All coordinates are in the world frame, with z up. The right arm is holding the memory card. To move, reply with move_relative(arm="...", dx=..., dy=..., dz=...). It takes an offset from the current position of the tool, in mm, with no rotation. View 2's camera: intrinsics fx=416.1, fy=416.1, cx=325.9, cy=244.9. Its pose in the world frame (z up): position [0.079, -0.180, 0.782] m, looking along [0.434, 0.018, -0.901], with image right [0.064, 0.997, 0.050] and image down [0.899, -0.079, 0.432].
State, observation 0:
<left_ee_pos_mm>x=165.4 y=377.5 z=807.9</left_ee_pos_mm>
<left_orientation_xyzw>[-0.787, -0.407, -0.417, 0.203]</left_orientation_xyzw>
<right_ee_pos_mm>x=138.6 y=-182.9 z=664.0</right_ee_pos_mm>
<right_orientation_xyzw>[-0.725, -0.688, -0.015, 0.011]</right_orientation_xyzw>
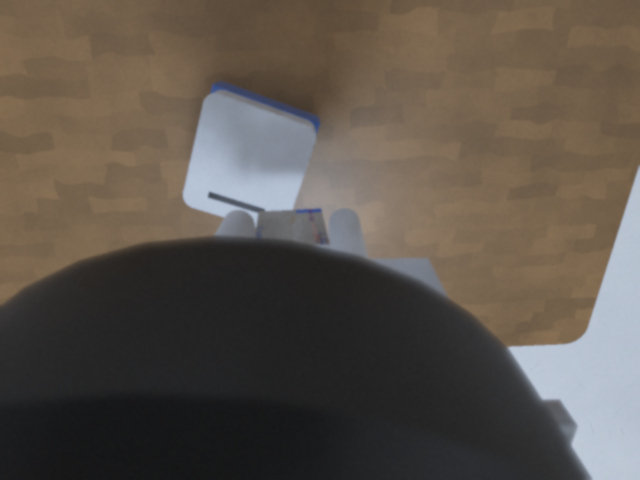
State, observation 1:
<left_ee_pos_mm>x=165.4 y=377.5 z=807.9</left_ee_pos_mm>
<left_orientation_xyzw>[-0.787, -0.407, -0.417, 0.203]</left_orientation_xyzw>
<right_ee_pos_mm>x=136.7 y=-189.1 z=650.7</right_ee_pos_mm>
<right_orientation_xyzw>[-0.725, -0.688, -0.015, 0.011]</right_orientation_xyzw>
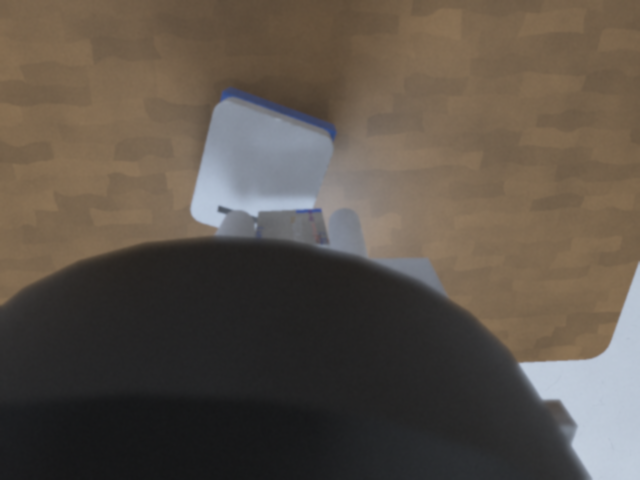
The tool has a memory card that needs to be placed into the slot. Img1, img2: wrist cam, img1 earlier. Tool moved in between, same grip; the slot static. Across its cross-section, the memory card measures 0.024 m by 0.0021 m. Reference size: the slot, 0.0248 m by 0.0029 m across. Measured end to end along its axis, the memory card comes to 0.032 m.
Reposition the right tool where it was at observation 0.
move_relative(arm="right", dx=1.9, dy=6.2, dz=13.3)
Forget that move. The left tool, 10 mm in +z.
move_relative(arm="left", dx=0.0, dy=0.0, dz=10.0)
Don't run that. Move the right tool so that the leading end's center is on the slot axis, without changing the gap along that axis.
move_relative(arm="right", dx=4.2, dy=-17.8, dz=0.0)
